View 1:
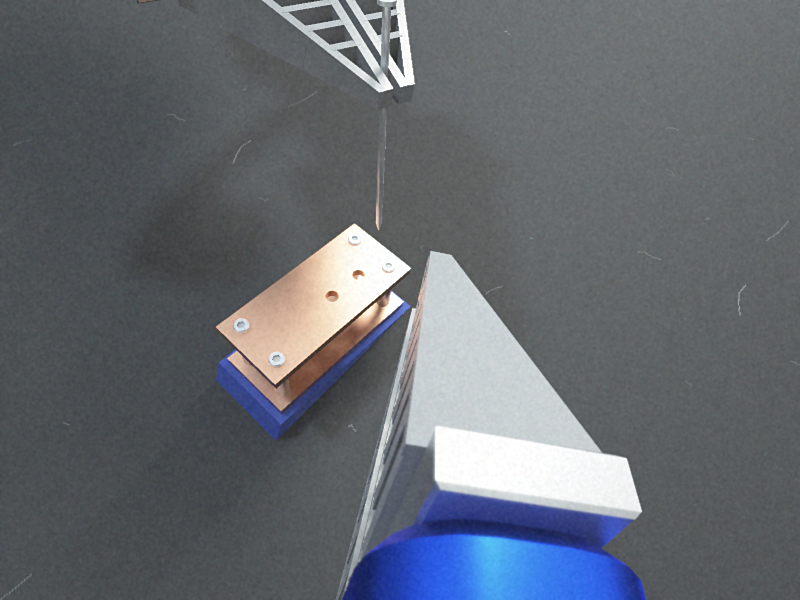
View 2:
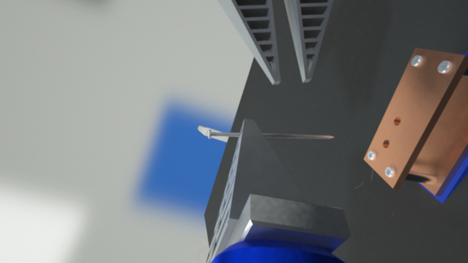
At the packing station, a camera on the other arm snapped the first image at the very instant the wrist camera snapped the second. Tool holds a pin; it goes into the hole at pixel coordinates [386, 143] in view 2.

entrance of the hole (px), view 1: (358,274)
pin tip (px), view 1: (378,229)
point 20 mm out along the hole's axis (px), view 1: (361,237)
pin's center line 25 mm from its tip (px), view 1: (381,157)
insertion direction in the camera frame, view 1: [-0.12, 0.53, 0.84]
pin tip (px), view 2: (334,137)
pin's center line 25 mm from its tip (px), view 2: (288,136)
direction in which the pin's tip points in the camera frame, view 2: [0.98, 0.03, 0.22]
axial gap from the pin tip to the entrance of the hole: 25 mm
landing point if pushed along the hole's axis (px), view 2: (379,145)
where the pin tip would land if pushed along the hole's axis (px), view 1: (372,276)
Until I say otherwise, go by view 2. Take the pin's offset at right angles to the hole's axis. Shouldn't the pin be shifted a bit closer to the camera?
Yes
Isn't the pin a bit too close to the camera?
No
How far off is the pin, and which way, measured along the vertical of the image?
1 mm toward the bottom
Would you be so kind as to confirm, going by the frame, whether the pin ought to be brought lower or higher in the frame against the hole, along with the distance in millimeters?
Higher, 1 mm
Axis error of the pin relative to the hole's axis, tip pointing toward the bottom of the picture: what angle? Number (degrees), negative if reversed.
-8
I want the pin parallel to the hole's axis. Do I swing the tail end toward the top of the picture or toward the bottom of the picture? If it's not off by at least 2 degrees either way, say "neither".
up
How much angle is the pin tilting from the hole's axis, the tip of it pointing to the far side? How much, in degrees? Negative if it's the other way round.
6
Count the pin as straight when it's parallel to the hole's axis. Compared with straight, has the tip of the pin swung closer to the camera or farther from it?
farther
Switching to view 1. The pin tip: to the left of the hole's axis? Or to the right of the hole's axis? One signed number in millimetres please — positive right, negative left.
5
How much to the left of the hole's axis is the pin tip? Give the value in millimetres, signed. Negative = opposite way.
-5
